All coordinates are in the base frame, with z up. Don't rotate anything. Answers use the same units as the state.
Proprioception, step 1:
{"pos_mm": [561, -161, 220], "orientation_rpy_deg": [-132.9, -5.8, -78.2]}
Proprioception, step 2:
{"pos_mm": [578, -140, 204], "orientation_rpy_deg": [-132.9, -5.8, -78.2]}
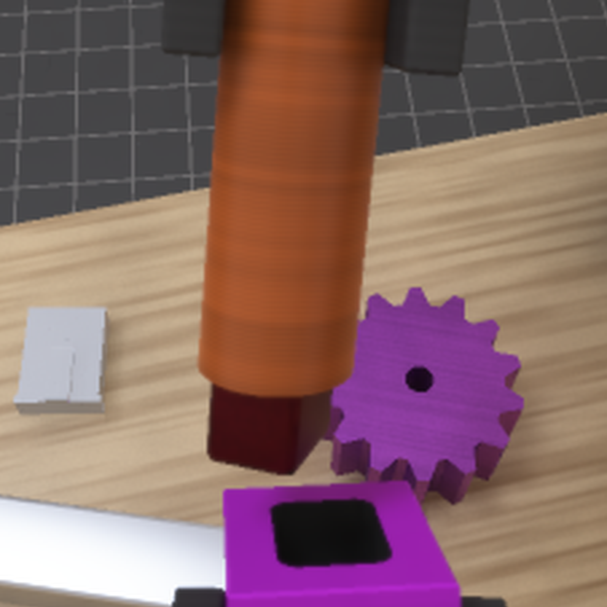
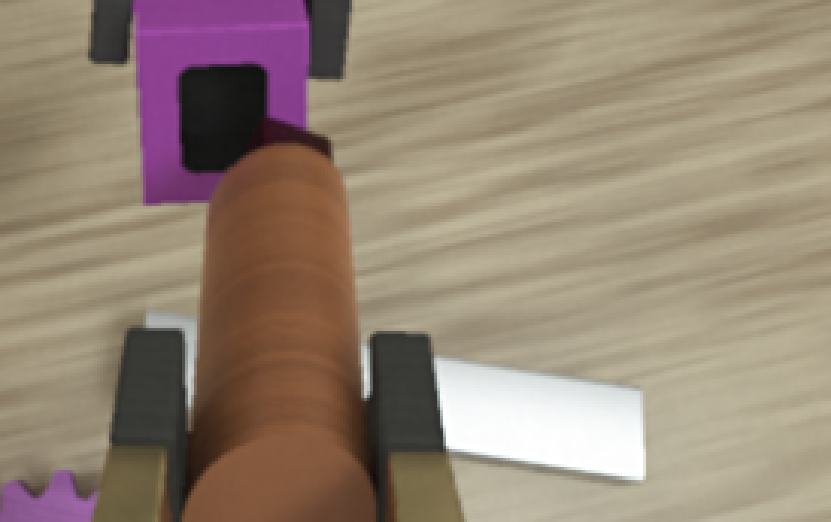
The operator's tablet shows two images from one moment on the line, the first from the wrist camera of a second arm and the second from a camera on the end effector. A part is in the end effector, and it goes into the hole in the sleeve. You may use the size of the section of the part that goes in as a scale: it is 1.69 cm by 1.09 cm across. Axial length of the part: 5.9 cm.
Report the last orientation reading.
[-132.9, -5.8, -78.2]
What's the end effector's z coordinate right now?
204
